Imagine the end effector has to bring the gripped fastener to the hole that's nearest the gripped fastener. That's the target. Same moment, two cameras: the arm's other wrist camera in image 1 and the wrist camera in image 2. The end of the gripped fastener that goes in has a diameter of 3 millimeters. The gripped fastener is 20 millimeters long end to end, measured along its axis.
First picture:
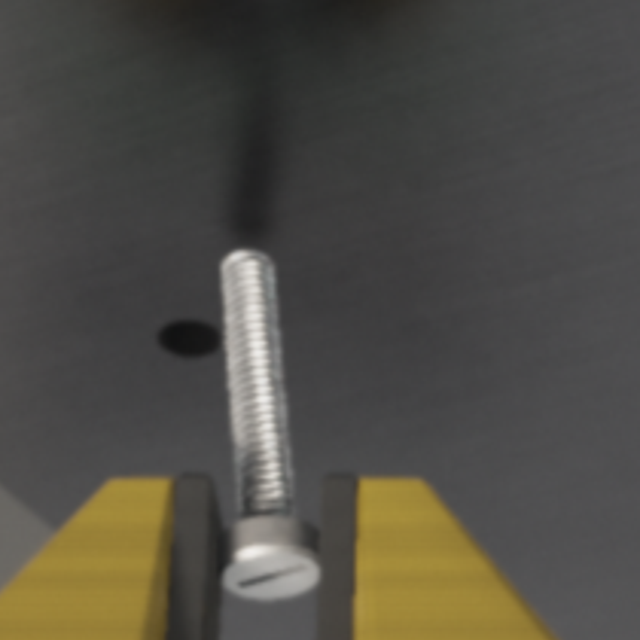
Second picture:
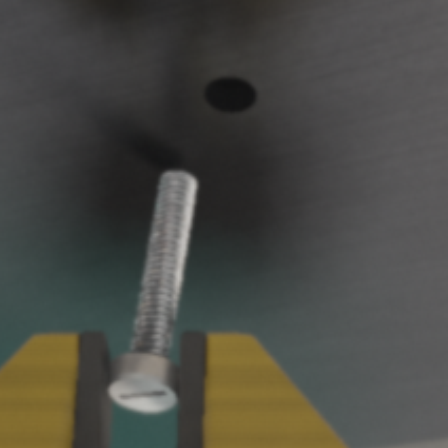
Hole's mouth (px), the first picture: (189, 339)
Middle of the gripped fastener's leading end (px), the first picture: (247, 265)
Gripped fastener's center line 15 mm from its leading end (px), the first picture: (264, 490)
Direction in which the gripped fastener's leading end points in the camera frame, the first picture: [-0.11, -0.90, 0.43]
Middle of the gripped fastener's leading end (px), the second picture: (178, 181)
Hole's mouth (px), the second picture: (230, 95)
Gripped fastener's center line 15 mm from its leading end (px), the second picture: (152, 335)
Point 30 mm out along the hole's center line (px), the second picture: (211, 445)
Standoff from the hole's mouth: 1.4 mm
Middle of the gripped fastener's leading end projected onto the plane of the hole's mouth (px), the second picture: (179, 167)
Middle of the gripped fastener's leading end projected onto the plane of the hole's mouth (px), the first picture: (247, 246)
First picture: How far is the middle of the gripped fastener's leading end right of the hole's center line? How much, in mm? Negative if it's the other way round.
3.3
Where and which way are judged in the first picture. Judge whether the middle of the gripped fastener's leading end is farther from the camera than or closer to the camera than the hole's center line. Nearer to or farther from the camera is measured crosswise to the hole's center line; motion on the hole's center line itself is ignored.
Closer
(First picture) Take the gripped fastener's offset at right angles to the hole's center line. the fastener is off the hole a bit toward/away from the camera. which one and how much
toward, 9.4 mm
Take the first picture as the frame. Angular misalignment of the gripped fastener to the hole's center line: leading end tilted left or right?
Left
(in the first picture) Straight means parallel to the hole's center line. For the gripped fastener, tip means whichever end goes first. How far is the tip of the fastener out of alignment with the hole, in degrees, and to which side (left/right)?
4.3 degrees, left
